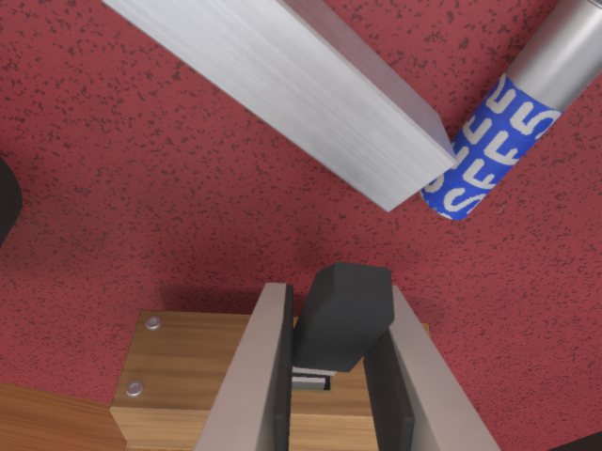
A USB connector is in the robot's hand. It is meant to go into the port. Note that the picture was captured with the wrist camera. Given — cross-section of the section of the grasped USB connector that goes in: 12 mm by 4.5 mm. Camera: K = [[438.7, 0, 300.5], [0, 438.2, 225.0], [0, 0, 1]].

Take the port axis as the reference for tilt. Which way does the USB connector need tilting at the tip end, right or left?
Right
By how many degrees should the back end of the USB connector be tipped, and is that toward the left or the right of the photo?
7°, toward the left.
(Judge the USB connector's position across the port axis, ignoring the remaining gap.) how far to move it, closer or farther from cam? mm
farther, 1 mm
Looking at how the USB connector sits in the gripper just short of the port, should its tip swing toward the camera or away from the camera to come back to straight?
Its tip should swing 9° toward the camera.
